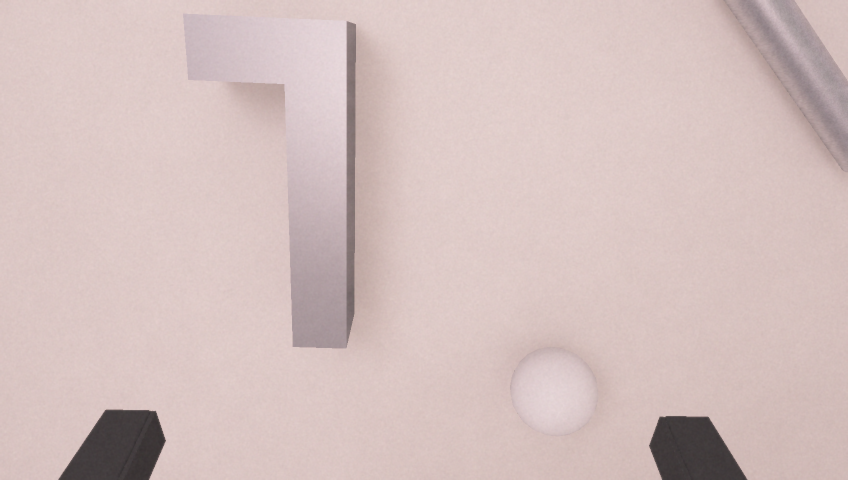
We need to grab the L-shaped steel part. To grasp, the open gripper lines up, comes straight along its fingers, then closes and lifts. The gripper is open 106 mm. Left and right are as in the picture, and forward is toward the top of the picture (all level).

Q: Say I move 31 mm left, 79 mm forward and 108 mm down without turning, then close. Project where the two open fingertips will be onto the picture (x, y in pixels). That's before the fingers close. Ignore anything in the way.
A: (168, 39) and (474, 46)

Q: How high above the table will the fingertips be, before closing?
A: 17 mm

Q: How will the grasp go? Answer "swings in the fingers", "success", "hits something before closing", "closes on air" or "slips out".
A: swings in the fingers

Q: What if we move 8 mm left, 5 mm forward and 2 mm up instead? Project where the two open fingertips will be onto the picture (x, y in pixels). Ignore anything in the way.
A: (116, 411) and (623, 417)

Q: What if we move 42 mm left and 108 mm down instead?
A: (166, 255) and (440, 259)
